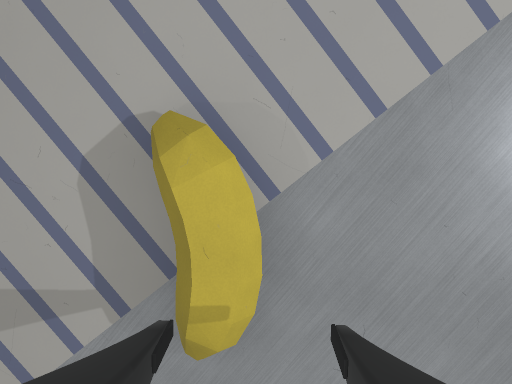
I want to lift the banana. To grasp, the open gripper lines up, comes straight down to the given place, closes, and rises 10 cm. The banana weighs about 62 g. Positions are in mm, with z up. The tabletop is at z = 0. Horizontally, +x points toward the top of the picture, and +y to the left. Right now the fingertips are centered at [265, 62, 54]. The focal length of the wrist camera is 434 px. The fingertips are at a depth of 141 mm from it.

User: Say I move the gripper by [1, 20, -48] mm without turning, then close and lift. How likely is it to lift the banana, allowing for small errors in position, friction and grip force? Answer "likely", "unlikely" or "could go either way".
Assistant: likely

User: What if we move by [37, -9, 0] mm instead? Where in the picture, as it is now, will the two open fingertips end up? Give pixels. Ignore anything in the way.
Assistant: [198, 215] and [361, 219]
